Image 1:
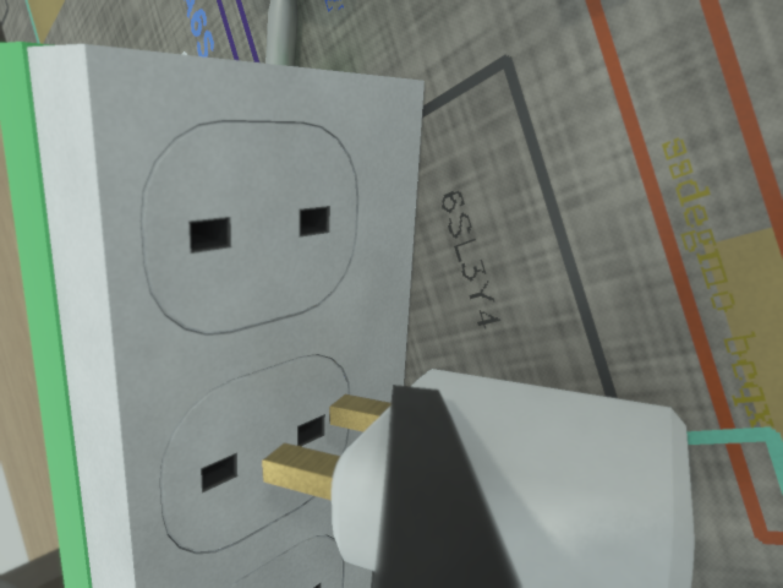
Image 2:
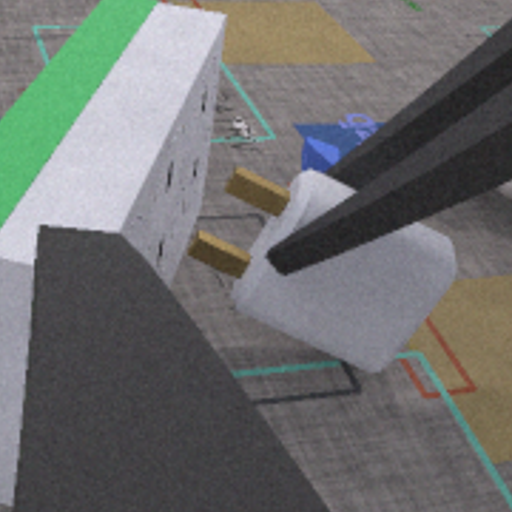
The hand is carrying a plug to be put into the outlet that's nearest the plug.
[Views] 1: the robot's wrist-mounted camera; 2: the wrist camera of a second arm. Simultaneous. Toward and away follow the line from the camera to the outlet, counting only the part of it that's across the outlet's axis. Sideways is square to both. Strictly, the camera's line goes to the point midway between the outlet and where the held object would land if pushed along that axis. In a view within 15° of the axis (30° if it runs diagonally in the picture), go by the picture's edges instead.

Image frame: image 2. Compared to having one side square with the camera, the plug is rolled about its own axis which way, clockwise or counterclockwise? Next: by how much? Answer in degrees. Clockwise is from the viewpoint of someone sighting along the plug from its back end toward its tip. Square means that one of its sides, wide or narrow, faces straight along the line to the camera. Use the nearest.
30.9 degrees counterclockwise
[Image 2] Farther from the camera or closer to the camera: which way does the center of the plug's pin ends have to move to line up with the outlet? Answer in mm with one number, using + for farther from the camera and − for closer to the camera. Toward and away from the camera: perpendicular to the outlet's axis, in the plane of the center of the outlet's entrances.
-7.5
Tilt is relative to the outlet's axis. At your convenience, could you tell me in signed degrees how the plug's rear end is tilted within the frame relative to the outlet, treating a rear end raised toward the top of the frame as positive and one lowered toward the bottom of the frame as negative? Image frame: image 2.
-13.4°
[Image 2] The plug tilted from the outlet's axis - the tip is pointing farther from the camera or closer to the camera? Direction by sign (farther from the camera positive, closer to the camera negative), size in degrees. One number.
-13.8
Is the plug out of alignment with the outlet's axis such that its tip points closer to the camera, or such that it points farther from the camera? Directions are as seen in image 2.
closer
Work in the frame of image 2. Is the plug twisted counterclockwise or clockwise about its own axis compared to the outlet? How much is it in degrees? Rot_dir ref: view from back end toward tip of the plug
0.7 degrees clockwise
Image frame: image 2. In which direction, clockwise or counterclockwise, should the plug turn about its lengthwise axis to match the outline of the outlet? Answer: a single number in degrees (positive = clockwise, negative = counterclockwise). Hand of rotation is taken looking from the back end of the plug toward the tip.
-0.7
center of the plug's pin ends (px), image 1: (306, 432)
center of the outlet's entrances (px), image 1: (268, 450)
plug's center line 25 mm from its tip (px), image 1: (433, 461)
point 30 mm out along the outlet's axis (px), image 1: (376, 524)
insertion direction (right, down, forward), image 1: [-0.73, -0.24, 0.63]
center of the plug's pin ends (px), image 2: (210, 210)
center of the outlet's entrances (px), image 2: (165, 215)
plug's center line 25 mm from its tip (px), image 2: (295, 251)
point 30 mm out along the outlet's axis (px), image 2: (281, 240)
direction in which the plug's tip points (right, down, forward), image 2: [-0.90, -0.43, 0.04]
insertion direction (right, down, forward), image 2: [-0.94, -0.20, 0.28]
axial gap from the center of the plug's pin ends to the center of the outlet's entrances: 10.3 mm
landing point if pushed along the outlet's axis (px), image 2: (171, 202)
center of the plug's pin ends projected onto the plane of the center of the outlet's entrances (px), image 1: (272, 411)
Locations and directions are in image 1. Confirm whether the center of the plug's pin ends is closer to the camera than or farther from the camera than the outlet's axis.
closer
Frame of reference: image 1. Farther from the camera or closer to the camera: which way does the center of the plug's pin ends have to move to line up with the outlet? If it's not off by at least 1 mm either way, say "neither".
farther
